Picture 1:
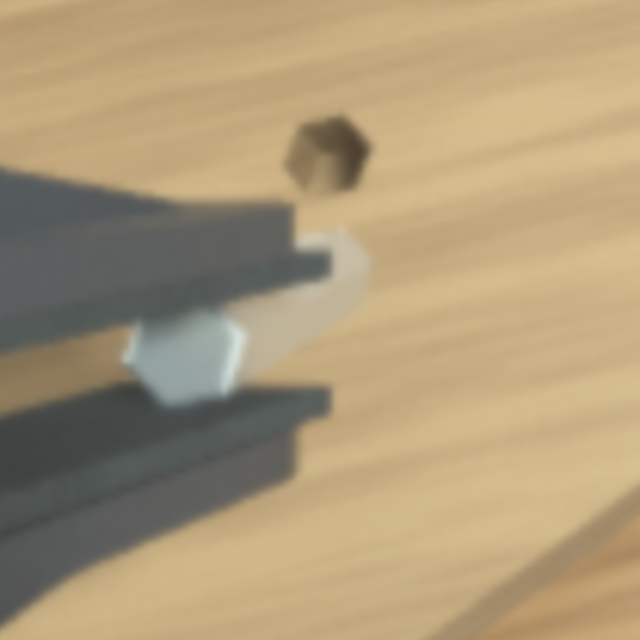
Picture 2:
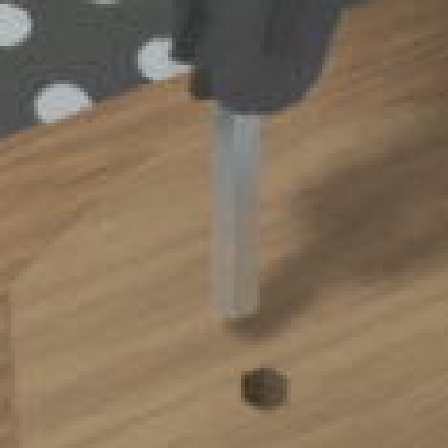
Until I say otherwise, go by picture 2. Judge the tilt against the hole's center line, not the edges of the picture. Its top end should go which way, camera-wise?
Toward the camera.
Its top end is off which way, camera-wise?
Away from the camera.
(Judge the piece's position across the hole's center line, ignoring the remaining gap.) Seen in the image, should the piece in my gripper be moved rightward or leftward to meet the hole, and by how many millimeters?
Rightward, 7 mm
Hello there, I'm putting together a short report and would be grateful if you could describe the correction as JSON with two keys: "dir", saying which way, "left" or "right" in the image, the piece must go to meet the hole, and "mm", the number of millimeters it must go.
{"dir": "right", "mm": 7}
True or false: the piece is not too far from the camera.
False
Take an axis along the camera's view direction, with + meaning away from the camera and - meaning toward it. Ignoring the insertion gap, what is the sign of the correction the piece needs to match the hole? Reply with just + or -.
-
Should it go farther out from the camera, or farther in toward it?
Farther in toward the camera, 8 mm.
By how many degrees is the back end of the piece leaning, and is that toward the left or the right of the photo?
11°, toward the left.
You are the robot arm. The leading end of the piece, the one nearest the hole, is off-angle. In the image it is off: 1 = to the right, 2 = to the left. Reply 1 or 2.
1
